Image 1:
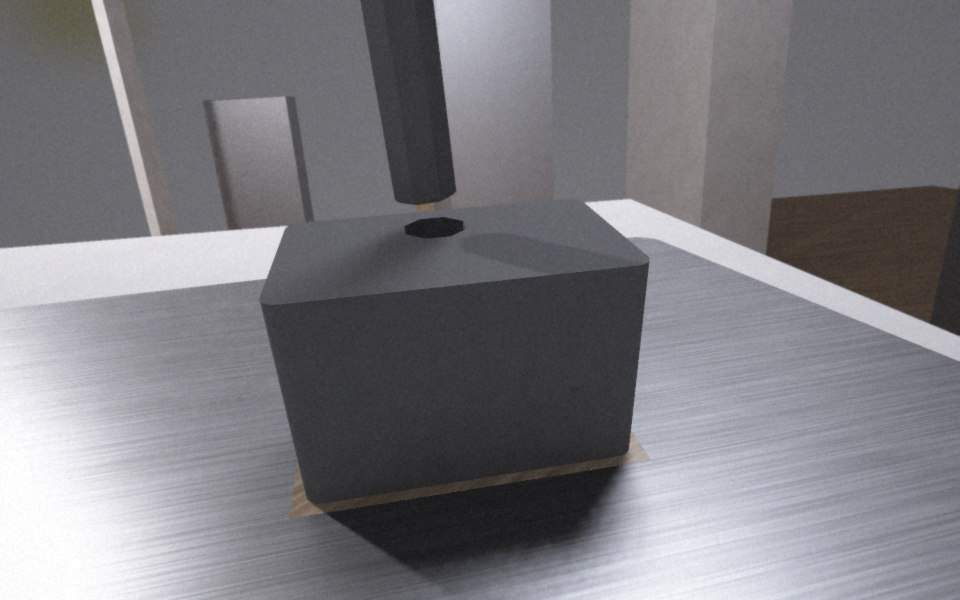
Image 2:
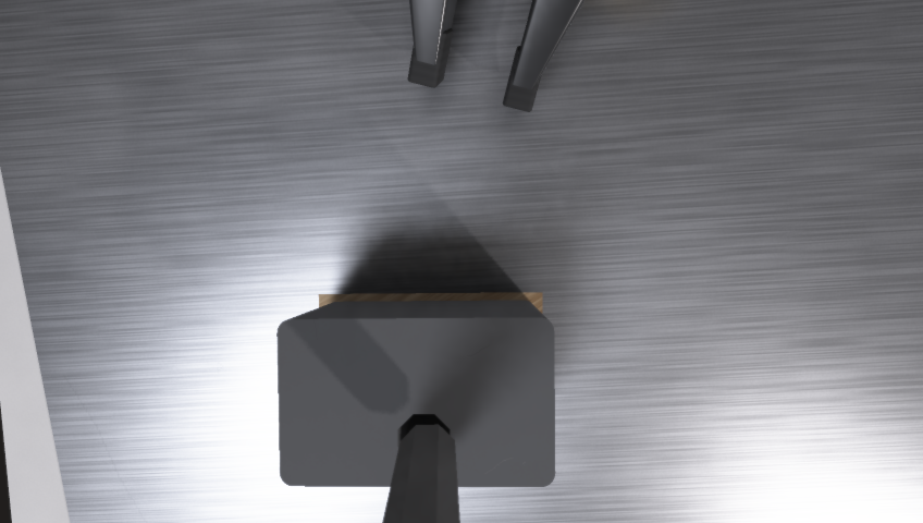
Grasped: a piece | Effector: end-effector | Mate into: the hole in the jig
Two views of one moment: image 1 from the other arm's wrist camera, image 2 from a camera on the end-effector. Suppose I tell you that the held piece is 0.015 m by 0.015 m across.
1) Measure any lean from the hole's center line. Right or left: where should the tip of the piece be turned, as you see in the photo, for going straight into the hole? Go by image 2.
right
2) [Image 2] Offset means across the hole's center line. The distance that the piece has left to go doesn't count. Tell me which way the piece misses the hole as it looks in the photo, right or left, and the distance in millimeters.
Right, 2 millimeters
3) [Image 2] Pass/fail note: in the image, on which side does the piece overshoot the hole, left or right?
Right
